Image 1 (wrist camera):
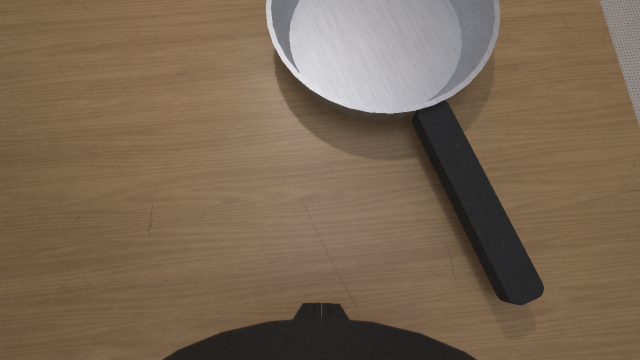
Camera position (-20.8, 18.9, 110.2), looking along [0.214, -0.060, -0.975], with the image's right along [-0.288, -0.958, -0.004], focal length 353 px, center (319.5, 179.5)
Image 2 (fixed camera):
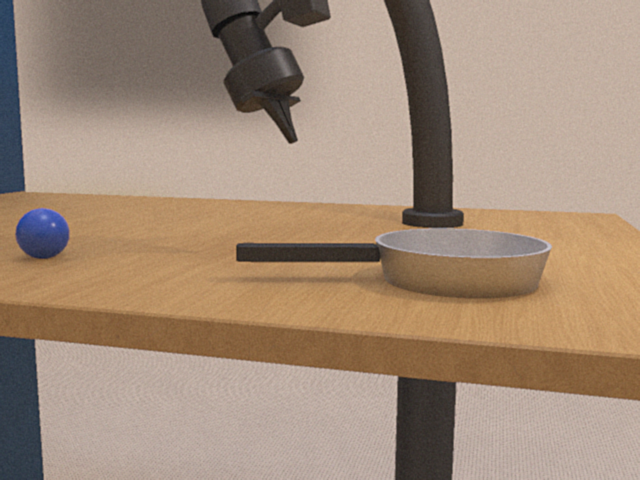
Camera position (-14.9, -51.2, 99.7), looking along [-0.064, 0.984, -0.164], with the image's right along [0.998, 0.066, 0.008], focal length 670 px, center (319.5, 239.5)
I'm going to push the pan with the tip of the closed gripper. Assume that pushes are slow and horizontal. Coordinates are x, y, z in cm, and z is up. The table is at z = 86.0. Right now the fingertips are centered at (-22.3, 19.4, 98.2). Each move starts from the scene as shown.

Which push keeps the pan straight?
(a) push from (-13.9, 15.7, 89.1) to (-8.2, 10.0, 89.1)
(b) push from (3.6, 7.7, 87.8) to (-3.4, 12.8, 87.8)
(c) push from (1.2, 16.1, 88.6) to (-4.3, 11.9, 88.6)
(c)
